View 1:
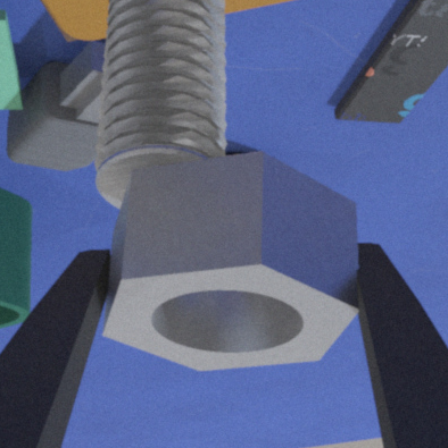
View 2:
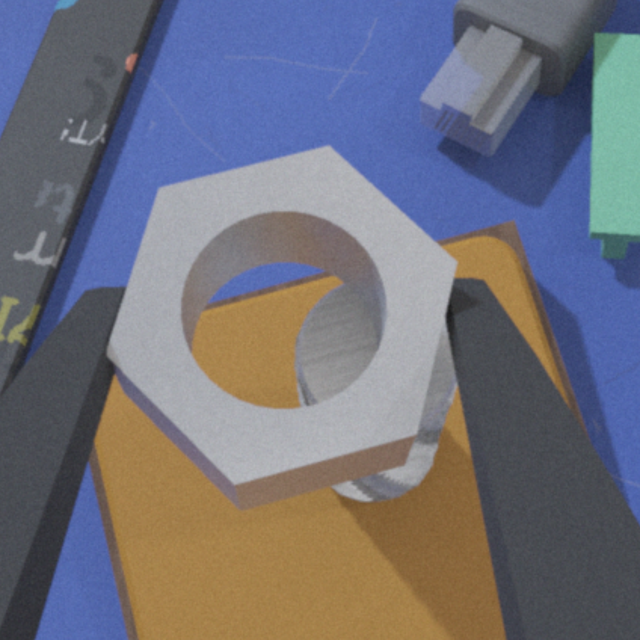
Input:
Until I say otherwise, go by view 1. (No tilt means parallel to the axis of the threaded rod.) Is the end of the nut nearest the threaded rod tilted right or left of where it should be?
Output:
right
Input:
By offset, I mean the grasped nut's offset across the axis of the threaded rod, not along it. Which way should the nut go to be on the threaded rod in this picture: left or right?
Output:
left
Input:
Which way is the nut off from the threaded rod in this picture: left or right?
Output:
right
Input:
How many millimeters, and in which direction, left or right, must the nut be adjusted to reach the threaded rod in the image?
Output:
8 mm, left
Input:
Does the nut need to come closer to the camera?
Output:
No.
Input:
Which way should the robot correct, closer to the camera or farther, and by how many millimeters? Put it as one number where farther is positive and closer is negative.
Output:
+1 mm
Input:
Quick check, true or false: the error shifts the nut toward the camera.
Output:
True
